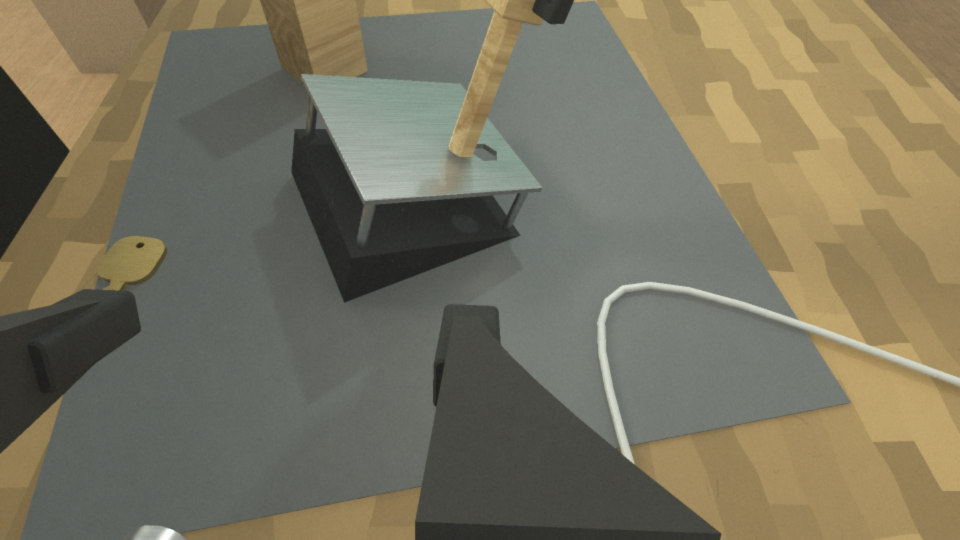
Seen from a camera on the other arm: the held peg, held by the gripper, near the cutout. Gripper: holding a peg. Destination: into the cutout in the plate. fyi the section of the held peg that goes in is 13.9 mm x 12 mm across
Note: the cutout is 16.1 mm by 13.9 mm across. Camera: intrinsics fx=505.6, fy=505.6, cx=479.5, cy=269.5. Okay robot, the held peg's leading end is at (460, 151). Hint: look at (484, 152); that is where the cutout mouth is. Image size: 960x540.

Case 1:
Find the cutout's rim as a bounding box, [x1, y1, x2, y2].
[470, 143, 497, 160]

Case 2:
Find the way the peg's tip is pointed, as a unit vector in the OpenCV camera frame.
[-0.33, 0.69, 0.65]

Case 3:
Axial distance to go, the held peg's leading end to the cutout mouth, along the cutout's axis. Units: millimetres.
1.5 mm

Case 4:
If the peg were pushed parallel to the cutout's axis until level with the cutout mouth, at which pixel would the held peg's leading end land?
(459, 153)

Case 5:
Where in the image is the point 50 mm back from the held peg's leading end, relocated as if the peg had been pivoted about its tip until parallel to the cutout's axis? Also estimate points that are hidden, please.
(494, 54)

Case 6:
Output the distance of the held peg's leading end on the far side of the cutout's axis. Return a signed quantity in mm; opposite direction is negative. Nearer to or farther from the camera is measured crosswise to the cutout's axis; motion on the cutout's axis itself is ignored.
-9.8

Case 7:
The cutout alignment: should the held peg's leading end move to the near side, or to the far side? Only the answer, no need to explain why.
Far side

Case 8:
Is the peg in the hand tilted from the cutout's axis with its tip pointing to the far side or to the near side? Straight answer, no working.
Near side

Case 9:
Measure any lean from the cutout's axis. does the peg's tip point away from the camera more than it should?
no

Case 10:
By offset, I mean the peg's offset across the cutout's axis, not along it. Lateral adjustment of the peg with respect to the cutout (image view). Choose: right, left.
Right

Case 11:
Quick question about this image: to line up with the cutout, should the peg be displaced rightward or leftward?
It should be displaced rightward.
